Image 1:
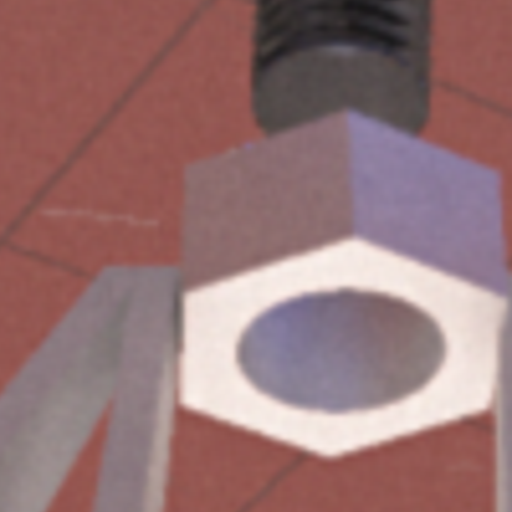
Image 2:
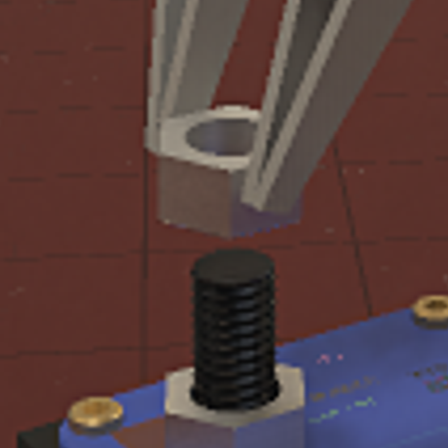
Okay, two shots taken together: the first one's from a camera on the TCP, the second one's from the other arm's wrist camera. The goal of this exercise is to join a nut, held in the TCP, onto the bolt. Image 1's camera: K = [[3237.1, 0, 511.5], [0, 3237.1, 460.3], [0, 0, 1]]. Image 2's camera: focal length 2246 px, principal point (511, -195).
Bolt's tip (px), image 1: (340, 110)
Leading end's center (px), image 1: (336, 221)
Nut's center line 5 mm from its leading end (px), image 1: (339, 297)
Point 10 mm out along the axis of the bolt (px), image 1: (335, 257)
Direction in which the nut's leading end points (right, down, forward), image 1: [-0.06, -0.82, 0.56]
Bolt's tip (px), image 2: (233, 264)
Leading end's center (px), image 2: (230, 204)
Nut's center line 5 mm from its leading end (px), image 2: (231, 164)
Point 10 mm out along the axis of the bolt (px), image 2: (232, 183)
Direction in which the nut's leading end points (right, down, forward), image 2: [-0.05, 0.96, 0.26]
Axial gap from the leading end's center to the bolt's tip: 7 mm
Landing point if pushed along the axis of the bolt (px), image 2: (231, 264)
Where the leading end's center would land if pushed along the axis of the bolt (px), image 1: (340, 113)
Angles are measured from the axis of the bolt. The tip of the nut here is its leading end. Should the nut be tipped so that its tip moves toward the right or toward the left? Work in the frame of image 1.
Its tip should move toward the right.
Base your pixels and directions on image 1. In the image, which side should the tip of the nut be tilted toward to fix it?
Right
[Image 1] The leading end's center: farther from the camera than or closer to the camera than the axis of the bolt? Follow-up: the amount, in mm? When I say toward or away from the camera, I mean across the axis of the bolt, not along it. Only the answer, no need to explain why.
0 mm
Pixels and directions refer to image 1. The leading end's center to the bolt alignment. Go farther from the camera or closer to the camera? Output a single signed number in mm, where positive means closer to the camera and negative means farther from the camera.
0
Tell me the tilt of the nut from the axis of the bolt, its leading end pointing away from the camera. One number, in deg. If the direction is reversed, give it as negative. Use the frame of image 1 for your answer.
0
